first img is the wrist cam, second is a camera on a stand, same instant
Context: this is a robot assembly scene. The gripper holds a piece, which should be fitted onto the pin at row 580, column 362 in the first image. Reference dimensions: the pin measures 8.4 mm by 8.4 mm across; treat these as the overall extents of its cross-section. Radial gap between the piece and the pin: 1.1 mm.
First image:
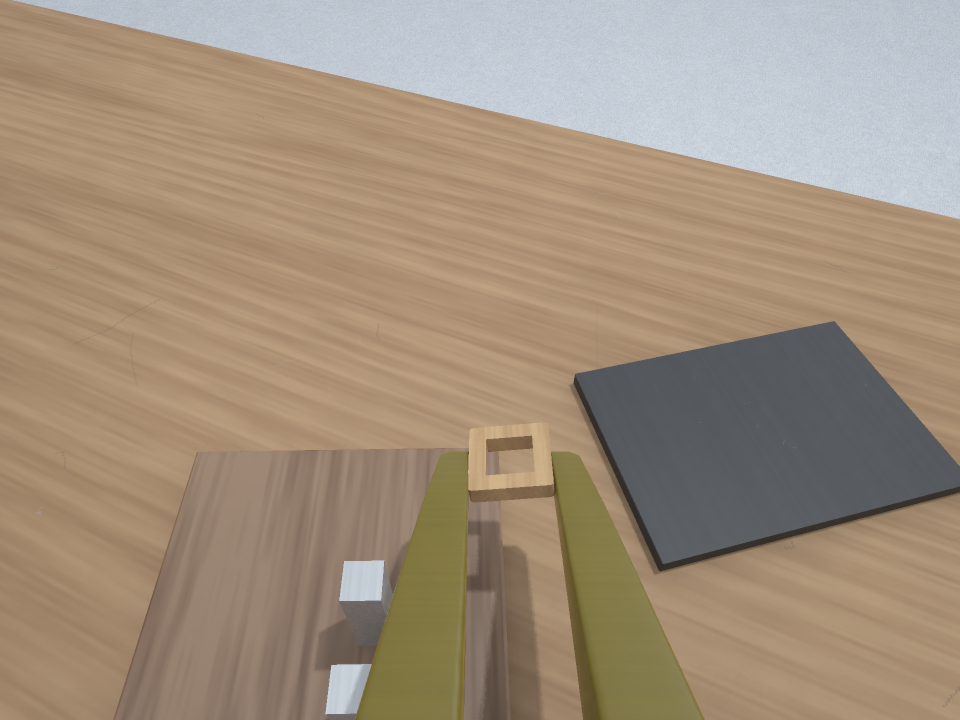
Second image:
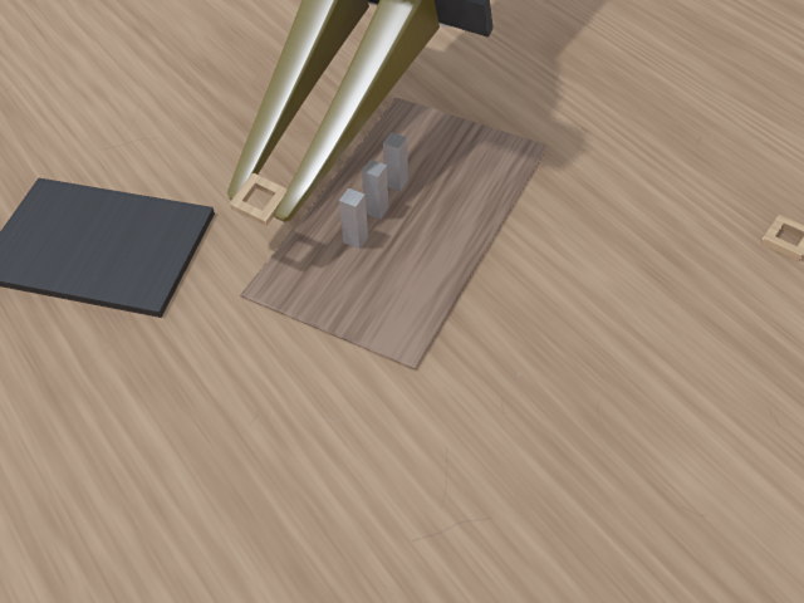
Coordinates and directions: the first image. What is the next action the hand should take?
Tilt the piece's top 6 degrees right and 10 degrees closer to the camera, pivoting on its leading end. Move the piece 34 mm left and 20 mm closer to the camera. Then push it straight on.
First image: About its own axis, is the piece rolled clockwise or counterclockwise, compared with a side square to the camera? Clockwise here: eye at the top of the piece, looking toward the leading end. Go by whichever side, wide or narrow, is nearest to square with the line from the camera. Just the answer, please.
Clockwise
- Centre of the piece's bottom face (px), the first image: (511, 467)
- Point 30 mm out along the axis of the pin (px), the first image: (338, 510)
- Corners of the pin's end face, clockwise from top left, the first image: (344, 561), (384, 560), (381, 600), (339, 601)
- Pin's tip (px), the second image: (352, 197)
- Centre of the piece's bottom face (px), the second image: (260, 202)
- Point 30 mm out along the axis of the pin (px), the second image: (347, 145)
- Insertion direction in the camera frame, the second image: [0.02, 0.61, 0.79]
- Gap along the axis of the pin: 4 mm
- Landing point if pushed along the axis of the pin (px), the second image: (261, 209)
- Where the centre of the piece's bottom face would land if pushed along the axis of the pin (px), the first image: (510, 477)
